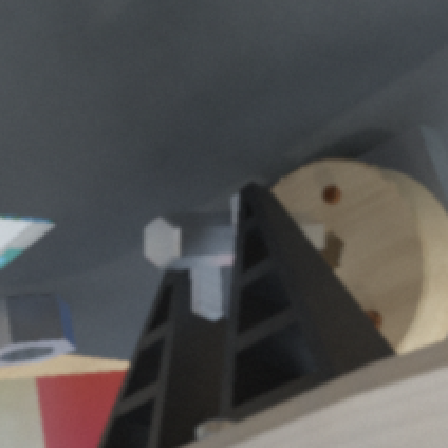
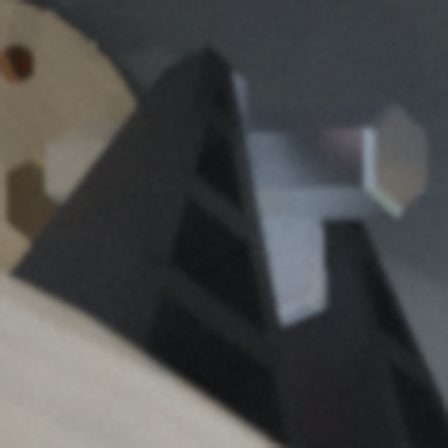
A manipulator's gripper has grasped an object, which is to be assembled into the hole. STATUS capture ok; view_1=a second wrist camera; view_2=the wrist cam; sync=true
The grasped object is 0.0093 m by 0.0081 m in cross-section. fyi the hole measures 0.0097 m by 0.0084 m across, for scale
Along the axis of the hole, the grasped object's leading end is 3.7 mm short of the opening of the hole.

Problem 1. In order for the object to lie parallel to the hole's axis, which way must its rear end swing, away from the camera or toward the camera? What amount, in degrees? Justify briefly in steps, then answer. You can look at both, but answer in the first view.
If it were straight, the object would be seen about 38° from end-on
It's seen about 34° from end-on
Its rear end leans 38 - 34 = 4° toward the camera, so its tip points away from the camera
=> Away, 4°

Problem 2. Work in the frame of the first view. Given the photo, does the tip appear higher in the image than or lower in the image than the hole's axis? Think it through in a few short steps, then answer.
Tip at (308, 235), hole at (325, 251)
Gap along the axis ≈ 3.7 mm
Pushed straight in, it lands at (320, 236)
Its miss has a component of 14.1 px up in the image
Scale that way ≈ 4.93 px/mm
Offset = 14.1 / 4.93 = 2.9 mm
=> Higher

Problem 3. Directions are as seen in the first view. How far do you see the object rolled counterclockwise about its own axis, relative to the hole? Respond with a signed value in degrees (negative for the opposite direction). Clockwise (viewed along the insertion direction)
+5

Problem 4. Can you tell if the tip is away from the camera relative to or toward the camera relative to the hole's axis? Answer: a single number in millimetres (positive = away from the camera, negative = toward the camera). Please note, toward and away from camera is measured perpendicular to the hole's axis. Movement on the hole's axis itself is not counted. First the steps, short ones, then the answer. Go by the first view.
The first view: tip at (308, 235), hole at (325, 251)
The second view: tip at (74, 169), hole at (38, 200)
Let g be the gap along the axis, d the offset away from the first view's camera, and s the offset downward in the first view
s ≈ -2.9 mm
In the first view it looks 3.5 mm out along the axis: 0.59 g + 0.81 d + 0.01 s = 3.5
In the second view it looks 4.0 mm out along the axis: 0.65 g - 0.25 d - 0.72 s = 4.0
Solving: g = 3.6 mm, d = 1.7 mm
=> +1.7

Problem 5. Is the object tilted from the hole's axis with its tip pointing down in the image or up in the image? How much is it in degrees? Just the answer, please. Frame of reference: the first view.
Up, 6°
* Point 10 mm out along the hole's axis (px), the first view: (294, 248)
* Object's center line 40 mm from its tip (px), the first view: (166, 241)
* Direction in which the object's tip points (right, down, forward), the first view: [0.72, -0.02, 0.69]
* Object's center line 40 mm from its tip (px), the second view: (385, 159)
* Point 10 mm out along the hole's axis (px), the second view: (105, 189)
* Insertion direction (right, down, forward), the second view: [-0.76, 0.20, 0.62]
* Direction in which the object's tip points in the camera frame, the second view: [-0.72, 0.10, 0.68]
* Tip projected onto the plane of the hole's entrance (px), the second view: (50, 173)
